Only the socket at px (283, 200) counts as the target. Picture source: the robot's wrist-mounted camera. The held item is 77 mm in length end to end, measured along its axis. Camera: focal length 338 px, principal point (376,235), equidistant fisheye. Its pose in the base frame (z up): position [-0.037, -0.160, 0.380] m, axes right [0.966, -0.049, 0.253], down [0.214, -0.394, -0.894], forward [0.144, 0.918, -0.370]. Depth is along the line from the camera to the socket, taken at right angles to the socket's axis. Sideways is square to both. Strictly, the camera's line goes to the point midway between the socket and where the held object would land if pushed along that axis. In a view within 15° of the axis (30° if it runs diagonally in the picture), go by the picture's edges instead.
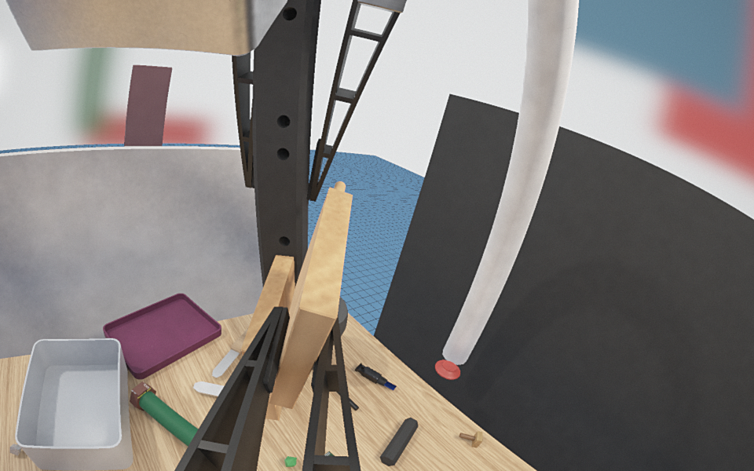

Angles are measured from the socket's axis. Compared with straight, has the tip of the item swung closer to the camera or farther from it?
closer
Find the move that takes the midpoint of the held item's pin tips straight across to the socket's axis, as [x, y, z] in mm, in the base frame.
[-21.3, -1.2, 7.3]
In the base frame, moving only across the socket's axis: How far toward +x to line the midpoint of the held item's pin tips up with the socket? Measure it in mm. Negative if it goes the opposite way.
-21.3
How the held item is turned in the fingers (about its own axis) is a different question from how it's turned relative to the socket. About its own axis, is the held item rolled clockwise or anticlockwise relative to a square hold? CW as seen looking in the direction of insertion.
clockwise
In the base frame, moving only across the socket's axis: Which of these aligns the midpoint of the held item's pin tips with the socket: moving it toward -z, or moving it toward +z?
+z
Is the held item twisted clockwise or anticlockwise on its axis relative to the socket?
clockwise
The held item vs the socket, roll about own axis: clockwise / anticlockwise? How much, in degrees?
clockwise, 15 degrees
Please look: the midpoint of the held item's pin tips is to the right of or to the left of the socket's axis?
right
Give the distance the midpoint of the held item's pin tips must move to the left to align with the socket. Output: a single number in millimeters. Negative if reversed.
+22.2
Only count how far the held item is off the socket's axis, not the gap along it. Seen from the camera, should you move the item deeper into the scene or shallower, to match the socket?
Shallower
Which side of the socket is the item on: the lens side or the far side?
the far side
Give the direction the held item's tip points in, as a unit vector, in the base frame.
[0.00, 0.98, 0.21]
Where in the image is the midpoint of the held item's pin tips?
(325,226)
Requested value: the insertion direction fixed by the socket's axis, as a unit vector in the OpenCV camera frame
[-0.01, -0.53, 0.85]
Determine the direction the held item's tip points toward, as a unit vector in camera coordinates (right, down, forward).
[0.00, -0.57, 0.82]
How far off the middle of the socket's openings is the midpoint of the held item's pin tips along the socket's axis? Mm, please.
1.8 mm
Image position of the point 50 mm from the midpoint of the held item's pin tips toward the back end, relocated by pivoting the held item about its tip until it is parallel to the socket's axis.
(308,300)
